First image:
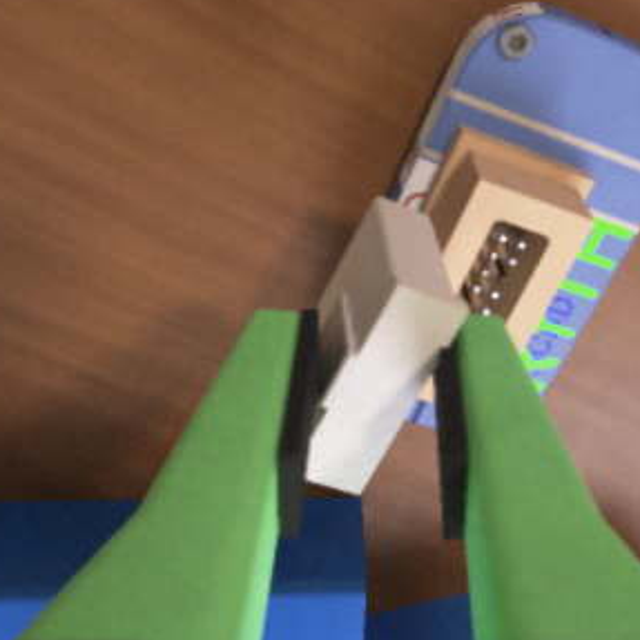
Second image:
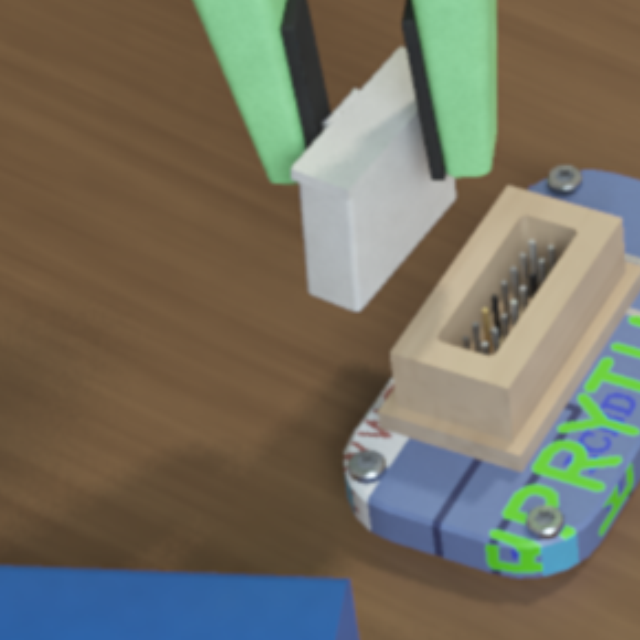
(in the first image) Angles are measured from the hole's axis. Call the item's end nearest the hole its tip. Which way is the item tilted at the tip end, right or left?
Left

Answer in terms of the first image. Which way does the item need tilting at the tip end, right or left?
Right

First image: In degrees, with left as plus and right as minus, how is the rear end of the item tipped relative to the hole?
-3°

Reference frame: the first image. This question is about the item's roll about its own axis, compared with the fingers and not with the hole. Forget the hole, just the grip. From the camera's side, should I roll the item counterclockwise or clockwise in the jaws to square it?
counterclockwise

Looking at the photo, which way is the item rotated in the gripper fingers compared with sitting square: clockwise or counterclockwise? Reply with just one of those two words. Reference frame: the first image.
clockwise

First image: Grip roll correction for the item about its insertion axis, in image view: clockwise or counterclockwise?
counterclockwise

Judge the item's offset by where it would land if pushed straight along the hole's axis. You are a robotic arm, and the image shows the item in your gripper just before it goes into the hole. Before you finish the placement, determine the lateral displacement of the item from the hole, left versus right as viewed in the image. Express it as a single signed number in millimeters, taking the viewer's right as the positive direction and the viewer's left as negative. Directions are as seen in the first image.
-16.6 mm

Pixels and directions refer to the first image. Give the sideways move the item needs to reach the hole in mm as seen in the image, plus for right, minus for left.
+16.6 mm

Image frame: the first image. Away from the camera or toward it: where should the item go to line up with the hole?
Away from it

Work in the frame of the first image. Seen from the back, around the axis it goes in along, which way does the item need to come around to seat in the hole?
Counterclockwise

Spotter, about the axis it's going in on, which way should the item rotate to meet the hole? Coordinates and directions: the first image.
Counterclockwise

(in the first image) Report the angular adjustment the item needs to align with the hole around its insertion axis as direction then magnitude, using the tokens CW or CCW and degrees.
CCW 4
